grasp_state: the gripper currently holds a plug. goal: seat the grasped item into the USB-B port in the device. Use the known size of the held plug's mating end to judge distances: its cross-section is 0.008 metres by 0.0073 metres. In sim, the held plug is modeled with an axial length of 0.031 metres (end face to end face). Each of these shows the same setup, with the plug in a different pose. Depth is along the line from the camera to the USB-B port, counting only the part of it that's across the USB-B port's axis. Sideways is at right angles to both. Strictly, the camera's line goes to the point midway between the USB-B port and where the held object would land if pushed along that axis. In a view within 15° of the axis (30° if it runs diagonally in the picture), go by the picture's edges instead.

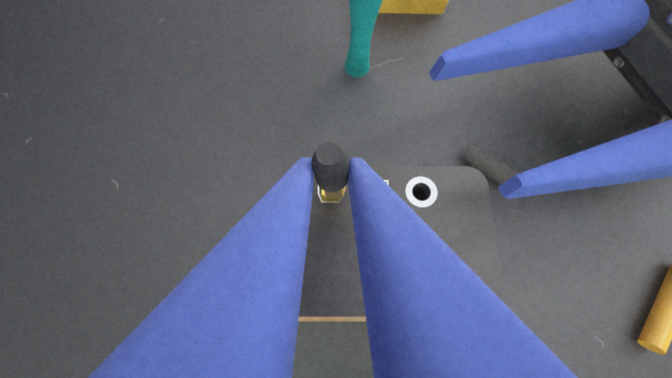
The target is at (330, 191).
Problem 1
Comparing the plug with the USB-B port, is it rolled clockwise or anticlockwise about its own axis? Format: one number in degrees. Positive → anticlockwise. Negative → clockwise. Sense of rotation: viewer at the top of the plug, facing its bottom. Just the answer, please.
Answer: 3
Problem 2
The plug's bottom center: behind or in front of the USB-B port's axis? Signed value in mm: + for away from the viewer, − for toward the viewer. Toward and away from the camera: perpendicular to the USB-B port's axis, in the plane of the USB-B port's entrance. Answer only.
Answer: -0.6
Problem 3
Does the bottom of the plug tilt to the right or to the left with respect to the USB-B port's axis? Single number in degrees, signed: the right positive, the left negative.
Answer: 4
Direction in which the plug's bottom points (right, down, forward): [0.04, 0.30, 0.95]
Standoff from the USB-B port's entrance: 5.6 mm

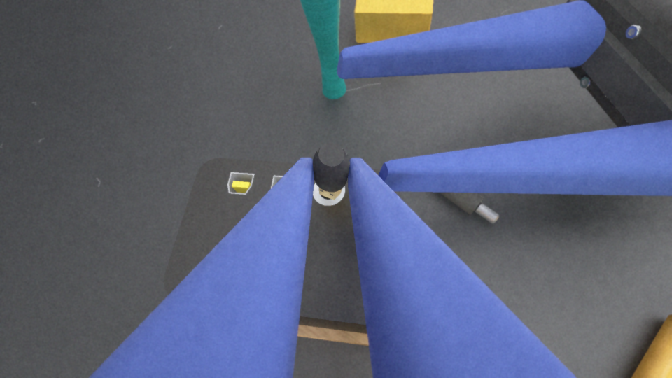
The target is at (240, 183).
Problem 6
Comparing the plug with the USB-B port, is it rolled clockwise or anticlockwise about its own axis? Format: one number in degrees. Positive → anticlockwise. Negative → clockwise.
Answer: -15
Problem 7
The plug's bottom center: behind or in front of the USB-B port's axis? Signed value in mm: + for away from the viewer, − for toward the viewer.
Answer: -20.0
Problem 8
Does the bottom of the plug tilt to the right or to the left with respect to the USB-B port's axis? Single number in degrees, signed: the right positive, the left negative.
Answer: -2
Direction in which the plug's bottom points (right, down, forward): [-0.02, 0.28, 0.96]
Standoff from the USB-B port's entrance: 2.7 mm

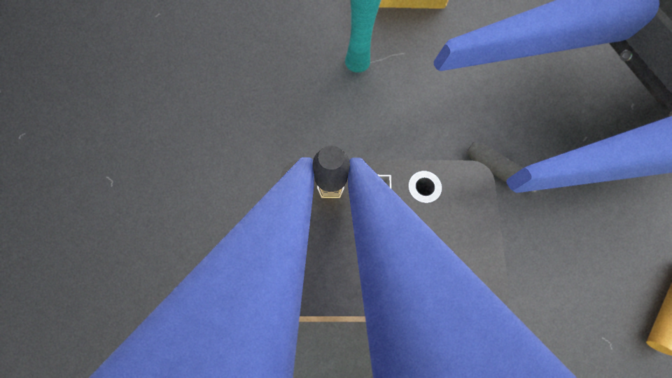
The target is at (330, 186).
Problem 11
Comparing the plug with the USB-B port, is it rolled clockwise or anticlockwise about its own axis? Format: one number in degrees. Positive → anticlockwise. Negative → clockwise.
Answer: 0
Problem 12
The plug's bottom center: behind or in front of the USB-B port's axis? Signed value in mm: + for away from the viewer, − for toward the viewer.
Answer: 0.0
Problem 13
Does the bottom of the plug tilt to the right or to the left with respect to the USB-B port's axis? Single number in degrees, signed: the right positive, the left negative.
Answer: 0
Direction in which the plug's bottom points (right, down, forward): [-0.02, 0.23, 0.97]
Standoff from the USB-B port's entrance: 0.4 mm
